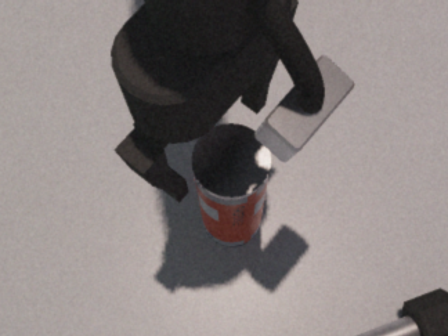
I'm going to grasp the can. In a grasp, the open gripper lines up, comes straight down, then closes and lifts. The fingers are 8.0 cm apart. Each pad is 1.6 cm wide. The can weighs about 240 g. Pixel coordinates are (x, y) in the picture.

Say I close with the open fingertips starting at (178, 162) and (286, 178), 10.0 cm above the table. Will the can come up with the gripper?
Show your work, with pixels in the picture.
Way in: clear.
The fingers overlap it by 3.4 cm from their tips.
Width at the pads: 5.2 cm
Once gripped, the pads press on it head-on.
Weight: about 240 g
Center of mass: (231, 194), 0.7 cm horizontally from the middle of where it's gripped
The pads can hold that.
Answer: Yes.
